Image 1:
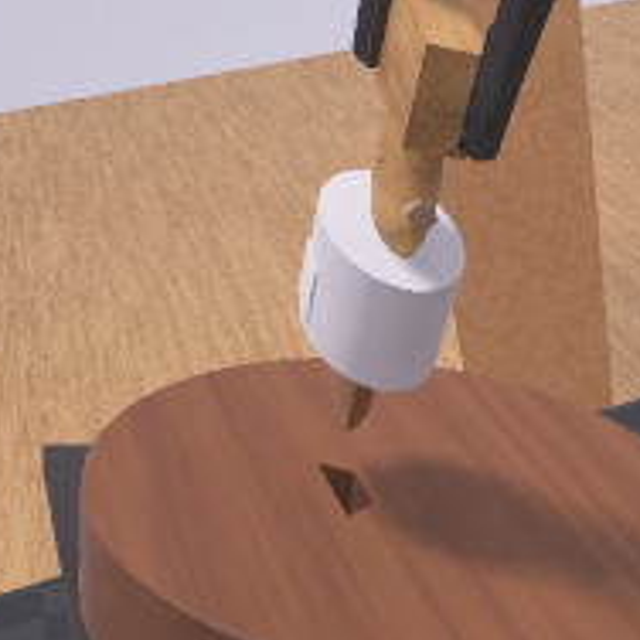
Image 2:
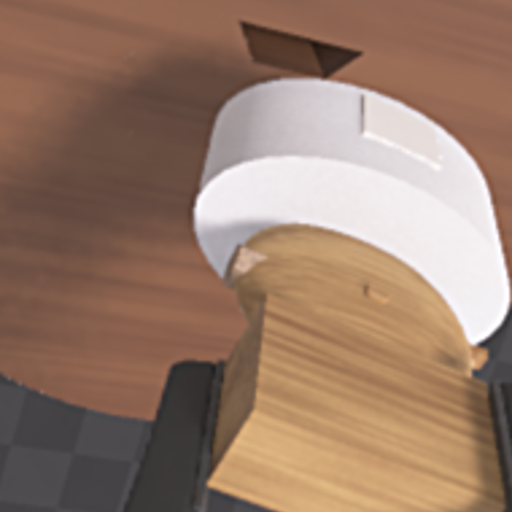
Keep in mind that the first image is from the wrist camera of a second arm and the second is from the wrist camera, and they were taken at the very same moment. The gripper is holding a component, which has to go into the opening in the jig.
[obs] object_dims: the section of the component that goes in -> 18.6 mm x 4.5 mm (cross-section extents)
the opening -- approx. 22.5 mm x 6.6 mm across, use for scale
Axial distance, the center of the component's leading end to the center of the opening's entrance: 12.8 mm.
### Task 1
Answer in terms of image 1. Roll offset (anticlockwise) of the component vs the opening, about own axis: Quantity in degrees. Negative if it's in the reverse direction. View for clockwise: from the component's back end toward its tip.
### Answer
-6
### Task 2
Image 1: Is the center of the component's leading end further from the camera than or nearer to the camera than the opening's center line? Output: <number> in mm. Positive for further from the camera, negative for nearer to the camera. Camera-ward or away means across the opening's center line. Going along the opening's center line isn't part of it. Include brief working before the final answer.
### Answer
Image 1: tip at (347, 414), opening at (347, 487)
Image 2: tip at (353, 105), opening at (296, 54)
Let g be the gap along the axis, d the offset away from image 1's camera, and s the offset to the right in image 1
s ≈ -2.1 mm
In image 1 it looks 14.7 mm out along the axis: 0.88 g + 0.47 d = 14.7
In image 2 it looks 5.6 mm across the axis (right is positive): 0.53 d - 0.85 s = 5.6
Solving: g = 12.9 mm, d = 7.2 mm
Final answer: 7.2
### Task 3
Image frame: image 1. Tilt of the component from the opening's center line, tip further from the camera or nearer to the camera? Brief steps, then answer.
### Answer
If it were straight, the component would be seen about 66° from end-on
It's seen about 53° from end-on
Its back end leans 66 - 53 = 13° nearer to the camera, so its tip points further from the camera
Final answer: Further
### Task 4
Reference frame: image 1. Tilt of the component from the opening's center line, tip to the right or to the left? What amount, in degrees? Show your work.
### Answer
Tip at (347, 414)
50 mm back along its center line: (400, 193)
If it were straight, that would be at (380, 168)
The difference has a component of 23.0 px to the right
At about 5.73 px/mm, that's 23.0 / 5.73 = 4.0 mm
Its back end leans asin(4.0 / 50) = 5° that way, so its tip points to the left
Final answer: Left, 5°
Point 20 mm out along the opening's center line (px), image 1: (360, 398)
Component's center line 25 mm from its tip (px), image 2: (354, 186)
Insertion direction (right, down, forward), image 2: [-0.20, -0.57, 0.80]
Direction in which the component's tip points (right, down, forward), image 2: [0.01, -0.51, 0.86]
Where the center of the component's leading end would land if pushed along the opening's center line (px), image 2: (336, 67)
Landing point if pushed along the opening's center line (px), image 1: (339, 470)
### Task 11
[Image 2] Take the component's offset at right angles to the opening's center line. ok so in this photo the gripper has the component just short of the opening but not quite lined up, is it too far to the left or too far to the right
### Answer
too far to the right
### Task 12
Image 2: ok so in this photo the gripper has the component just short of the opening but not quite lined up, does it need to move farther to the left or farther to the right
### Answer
farther to the left
